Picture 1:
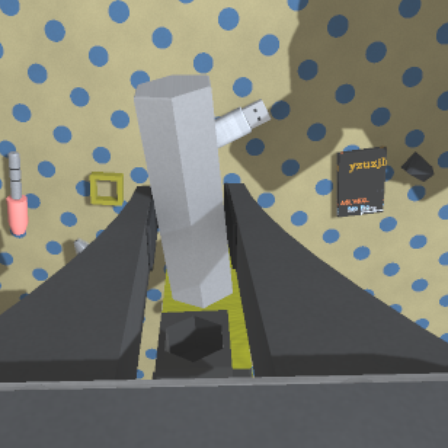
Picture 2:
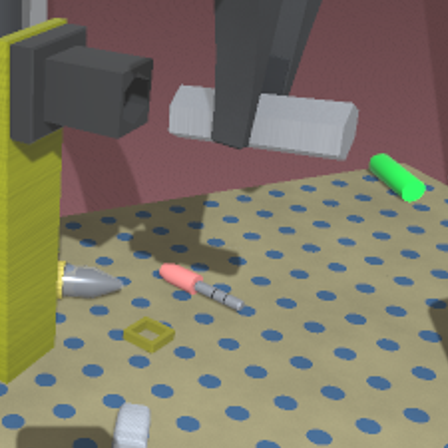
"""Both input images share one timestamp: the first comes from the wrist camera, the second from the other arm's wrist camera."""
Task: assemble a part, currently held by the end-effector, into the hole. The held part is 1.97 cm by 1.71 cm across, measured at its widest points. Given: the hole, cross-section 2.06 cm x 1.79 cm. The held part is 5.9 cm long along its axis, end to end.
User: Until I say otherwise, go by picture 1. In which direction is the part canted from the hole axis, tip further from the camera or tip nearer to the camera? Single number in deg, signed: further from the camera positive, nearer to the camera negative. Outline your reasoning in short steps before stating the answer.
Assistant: If it were straight, the part would be seen about 53° from end-on
It's seen about 50° from end-on
Its rear end leans 53 - 50 = 3° nearer to the camera, so its tip points further from the camera
=> +3
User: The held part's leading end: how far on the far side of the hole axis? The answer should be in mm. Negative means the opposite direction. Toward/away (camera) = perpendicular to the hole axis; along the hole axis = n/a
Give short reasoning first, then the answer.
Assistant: Picture 1: tip at (202, 285), hole at (193, 337)
Picture 2: tip at (178, 111), hole at (135, 98)
Let g be the gap along the axis, d the offset away from picture 1's camera, and s the offset to the right in picture 1
s ≈ 3.8 mm
In picture 1 it looks 14.3 mm out along the axis: 0.73 g + 0.68 d - 0.01 s = 14.3
In picture 2 it looks 1.2 mm across the axis (down is positive): 0.91 d + 0.41 s = 1.2
Solving: g = 20.0 mm, d = -0.4 mm
=> -0.4
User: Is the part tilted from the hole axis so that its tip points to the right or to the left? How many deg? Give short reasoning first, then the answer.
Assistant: Tip at (202, 285)
50 mm back along its center line: (177, 123)
If it were straight, that would be at (189, 118)
The difference has a component of 12.1 px to the left
At about 4.2 px/mm, that's 12.1 / 4.2 = 2.9 mm
Its rear end leans asin(2.9 / 50) = 3° that way, so its tip points to the right
=> 3 degrees right
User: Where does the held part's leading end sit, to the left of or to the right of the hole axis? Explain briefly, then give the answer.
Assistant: Tip at (202, 285), hole at (193, 337)
Gap along the axis ≈ 20.0 mm
Pushed straight in, it lands at (206, 337)
Its miss has a component of 12.1 px to the right
Scale that way ≈ 3.19 px/mm
Offset = 12.1 / 3.19 = 3.8 mm
=> right
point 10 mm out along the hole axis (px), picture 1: (191, 312)
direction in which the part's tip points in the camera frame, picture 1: [0.13, 0.84, 0.52]
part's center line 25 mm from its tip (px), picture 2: (246, 119)
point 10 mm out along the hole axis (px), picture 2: (159, 103)
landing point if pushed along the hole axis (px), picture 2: (130, 101)
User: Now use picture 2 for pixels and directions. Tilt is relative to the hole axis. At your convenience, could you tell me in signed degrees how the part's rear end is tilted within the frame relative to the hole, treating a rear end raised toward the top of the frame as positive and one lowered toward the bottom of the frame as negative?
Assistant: +4°
